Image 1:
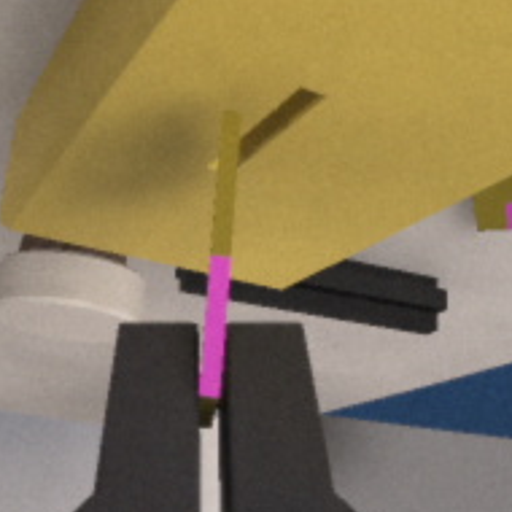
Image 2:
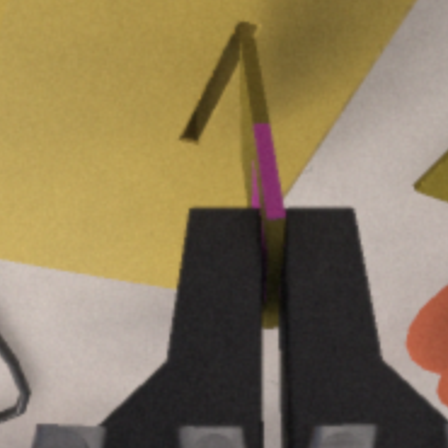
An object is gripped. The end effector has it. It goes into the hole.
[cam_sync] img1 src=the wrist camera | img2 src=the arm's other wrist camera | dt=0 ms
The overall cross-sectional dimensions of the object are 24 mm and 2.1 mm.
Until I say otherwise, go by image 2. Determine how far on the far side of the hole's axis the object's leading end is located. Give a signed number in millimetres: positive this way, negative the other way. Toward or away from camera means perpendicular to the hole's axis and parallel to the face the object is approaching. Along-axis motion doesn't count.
0
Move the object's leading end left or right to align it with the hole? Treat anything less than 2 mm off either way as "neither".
left
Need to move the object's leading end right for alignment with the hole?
no
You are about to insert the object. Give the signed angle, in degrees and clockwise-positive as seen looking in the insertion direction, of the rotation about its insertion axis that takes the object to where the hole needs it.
+23°
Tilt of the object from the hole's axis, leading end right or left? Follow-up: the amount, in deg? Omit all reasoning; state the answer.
0°
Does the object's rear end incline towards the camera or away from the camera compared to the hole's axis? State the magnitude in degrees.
0°
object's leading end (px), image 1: (227, 156)
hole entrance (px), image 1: (261, 134)
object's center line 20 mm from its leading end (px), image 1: (214, 312)
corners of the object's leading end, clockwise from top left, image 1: (222, 109), (241, 110), (230, 194), (215, 193)
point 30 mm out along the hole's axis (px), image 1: (246, 370)
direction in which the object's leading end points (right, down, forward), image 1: [0.09, -0.95, 0.30]
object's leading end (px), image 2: (247, 100)
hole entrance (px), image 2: (217, 86)
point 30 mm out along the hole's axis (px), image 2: (235, 246)
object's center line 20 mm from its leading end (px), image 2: (262, 203)
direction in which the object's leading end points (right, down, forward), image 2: [-0.09, -0.73, 0.68]
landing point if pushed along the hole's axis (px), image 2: (244, 84)
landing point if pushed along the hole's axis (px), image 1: (228, 131)
